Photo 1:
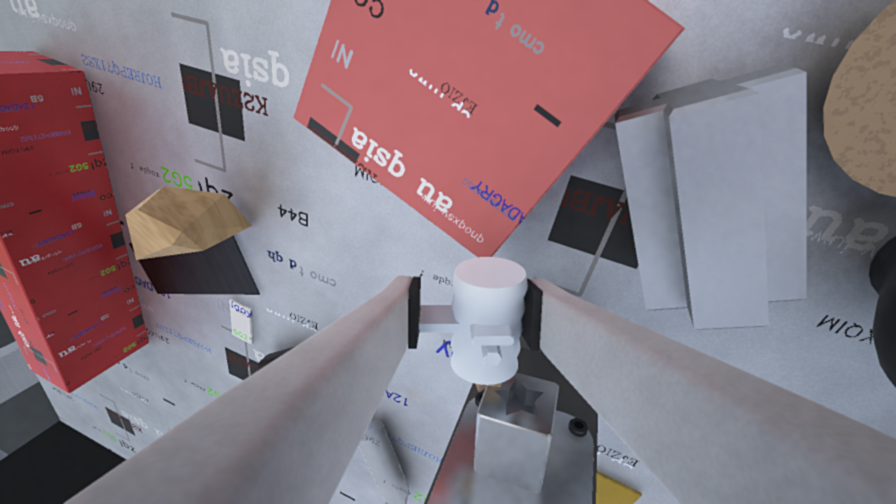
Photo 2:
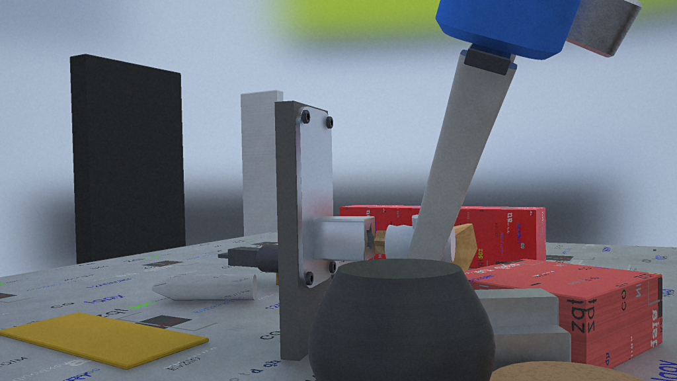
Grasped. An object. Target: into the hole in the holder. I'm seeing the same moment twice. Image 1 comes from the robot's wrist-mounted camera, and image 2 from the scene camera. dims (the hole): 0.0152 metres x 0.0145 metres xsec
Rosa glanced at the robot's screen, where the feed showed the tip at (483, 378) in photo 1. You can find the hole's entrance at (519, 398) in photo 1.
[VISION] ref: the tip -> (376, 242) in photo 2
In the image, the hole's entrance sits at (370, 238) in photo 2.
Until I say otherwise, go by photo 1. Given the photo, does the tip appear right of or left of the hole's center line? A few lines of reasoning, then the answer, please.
Tip at (483, 378), hole at (519, 398)
Gap along the axis ≈ 0.2 mm
Pushed straight in, it lands at (483, 378)
Its miss has a component of 38.2 px left
Scale that way ≈ 3.3 px/mm
Offset = 38.2 / 3.3 = 11.6 mm
Final answer: Left

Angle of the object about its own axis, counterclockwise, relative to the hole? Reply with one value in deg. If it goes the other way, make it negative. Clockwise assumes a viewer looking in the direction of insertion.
21

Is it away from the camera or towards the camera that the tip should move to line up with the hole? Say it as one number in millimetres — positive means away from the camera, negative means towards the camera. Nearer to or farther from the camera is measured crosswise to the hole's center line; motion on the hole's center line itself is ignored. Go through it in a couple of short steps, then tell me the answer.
Photo 1: tip at (483, 378), hole at (519, 398)
Photo 2: tip at (376, 242), hole at (370, 238)
Let g be the gap along the axis, d the offset away from photo 1's camera, and s the offset to the right in photo 1
s ≈ -11.6 mm
In photo 1 it looks 3.6 mm out along the axis: 0.68 g + 0.73 d + 0.05 s = 3.6
In photo 2 it looks 3.4 mm out along the axis: 0.97 g + 0.07 d - 0.25 s = 3.4
Solving: g = 0.1 mm, d = 5.6 mm
Final answer: -5.6
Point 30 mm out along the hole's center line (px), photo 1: (530, 316)
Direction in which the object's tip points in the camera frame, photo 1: [-0.01, 0.89, 0.46]
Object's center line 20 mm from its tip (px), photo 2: (414, 243)
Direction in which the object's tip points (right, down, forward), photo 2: [-0.95, 0.01, 0.31]
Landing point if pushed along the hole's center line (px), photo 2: (376, 242)
